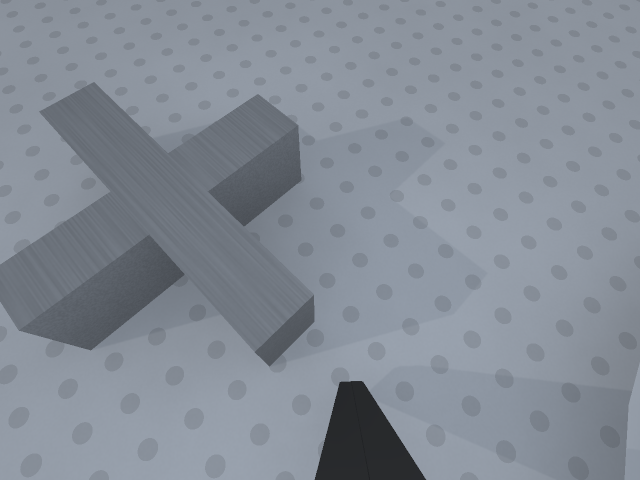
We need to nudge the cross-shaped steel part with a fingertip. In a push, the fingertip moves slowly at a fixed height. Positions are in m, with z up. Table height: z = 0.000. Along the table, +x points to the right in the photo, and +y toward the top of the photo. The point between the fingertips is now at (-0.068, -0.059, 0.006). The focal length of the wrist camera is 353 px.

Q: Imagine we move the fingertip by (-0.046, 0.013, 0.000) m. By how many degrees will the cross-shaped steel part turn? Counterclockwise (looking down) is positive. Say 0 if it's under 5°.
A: -19

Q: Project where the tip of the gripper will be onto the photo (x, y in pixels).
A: (188, 341)

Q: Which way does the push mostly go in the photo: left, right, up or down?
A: left

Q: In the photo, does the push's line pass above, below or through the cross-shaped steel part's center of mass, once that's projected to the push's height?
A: Below it
